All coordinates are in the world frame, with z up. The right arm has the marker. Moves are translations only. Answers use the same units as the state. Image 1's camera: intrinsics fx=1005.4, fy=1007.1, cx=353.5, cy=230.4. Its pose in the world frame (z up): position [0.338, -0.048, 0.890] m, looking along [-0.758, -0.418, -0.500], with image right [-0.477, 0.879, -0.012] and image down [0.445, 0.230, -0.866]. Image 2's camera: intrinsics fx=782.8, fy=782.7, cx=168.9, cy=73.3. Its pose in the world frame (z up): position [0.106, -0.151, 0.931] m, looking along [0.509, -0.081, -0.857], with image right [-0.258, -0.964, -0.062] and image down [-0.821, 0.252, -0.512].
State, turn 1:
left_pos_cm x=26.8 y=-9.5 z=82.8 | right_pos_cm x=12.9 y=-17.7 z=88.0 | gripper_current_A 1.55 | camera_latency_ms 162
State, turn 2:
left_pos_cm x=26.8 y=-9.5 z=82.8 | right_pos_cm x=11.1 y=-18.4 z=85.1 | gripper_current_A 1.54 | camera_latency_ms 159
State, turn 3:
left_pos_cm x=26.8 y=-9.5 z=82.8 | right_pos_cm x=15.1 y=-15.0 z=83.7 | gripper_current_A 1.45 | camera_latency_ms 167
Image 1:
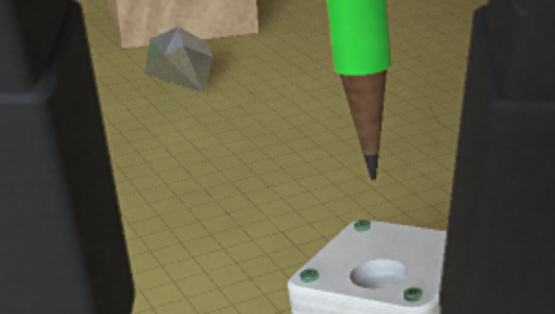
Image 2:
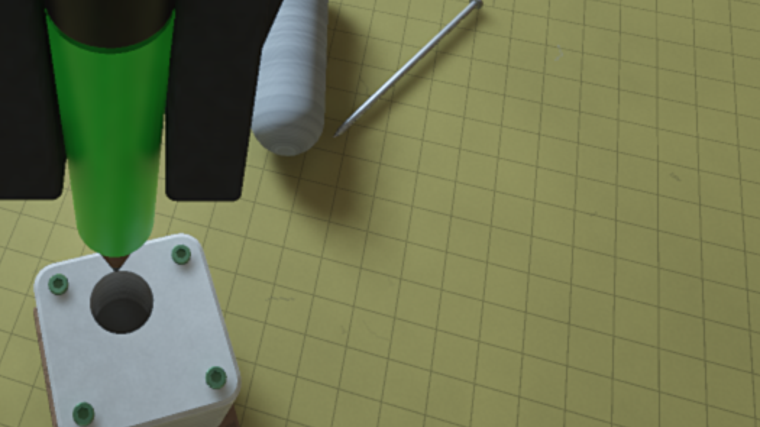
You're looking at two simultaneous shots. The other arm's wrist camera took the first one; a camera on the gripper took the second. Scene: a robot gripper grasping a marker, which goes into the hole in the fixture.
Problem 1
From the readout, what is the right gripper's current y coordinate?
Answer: -15.0 cm

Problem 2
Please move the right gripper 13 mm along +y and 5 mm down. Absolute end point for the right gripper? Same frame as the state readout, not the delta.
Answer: x=15.1 y=-13.7 z=83.2
